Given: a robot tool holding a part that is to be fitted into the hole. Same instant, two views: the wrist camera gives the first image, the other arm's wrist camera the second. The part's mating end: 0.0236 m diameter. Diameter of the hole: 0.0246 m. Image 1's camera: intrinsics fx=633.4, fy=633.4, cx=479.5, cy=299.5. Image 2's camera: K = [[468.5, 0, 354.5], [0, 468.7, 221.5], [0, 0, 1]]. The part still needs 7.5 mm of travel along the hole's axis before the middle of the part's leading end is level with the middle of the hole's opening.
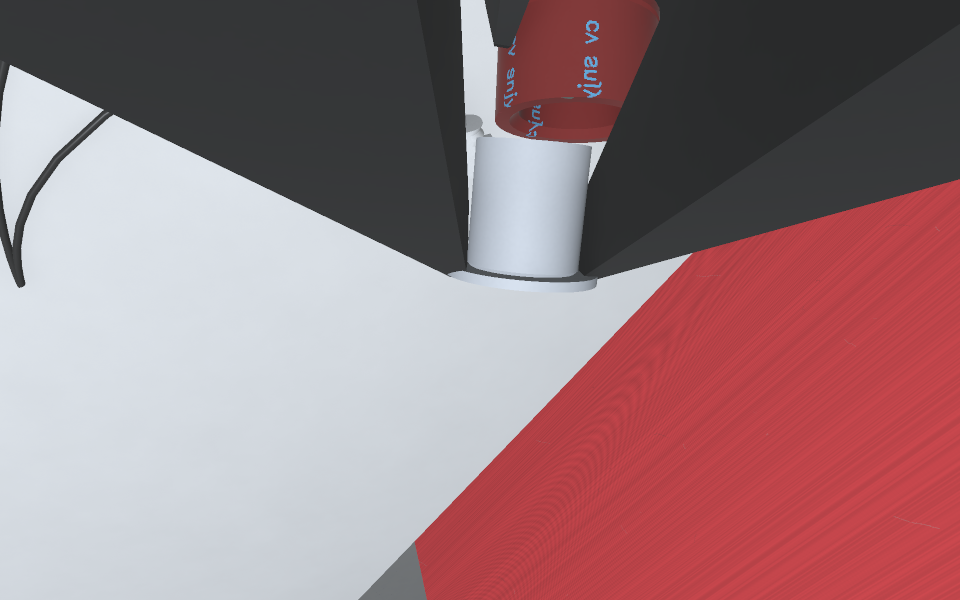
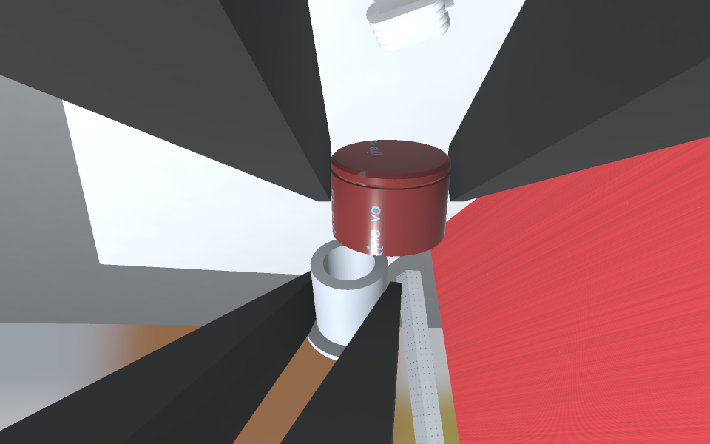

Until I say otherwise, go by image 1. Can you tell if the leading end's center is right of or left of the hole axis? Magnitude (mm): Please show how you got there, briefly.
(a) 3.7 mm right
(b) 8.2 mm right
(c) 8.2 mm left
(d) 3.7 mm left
Leading end at x=533, y=142, hole at x=573, y=122
Gap along the axis ≈ 7.5 mm
Pushed straight in, it lands at x=535, y=105
Its miss has a component of 39.0 px left
Scale that way ≈ 4.73 px/mm
Offset = 39.0 / 4.73 = 8.2 mm
=> c
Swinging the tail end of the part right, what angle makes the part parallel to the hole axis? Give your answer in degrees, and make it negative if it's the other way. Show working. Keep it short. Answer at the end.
Leading end at x=533, y=142
20 mm back along its center line: x=524, y=240
If it were straight, that would be at x=529, y=240
The difference has a component of 5.8 px left
At about 4.84 px/mm, that's 5.8 / 4.84 = 1.2 mm
Its tail end leans asin(1.2 / 20) = 3° that way, so its leading end points right
=> 3
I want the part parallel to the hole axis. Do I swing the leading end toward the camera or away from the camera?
away
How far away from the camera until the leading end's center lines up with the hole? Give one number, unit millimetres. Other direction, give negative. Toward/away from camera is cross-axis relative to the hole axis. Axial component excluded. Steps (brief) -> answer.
Image 1: leading end at x=533, y=142, hole at x=573, y=122
Image 2: leading end at x=348, y=262, hole at x=388, y=228
Let g be the gap along the axis, d the offset away from image 1's camera, and s the offset to the right in image 1
s ≈ -8.2 mm
In image 1 it looks 3.9 mm out along the axis: 0.96 g + 0.28 d + 0.01 s = 3.9
In image 2 it looks 10.5 mm out along the axis: 0.9 g - 0.42 d + 0.14 s = 10.5
Solving: g = 7.5 mm, d = -11.6 mm
=> 11.6
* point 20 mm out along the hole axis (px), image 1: x=570, y=213
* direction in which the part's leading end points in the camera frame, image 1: [0.08, -0.98, -0.20]
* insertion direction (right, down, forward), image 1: [0.04, -1.00, 0.00]
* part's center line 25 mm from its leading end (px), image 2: x=351, y=316
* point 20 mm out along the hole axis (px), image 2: x=386, y=283
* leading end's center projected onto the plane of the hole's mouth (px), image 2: x=348, y=240
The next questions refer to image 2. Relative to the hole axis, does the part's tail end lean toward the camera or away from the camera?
away
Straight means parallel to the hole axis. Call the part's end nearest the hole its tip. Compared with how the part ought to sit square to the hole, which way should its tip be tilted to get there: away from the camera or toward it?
Away from the camera
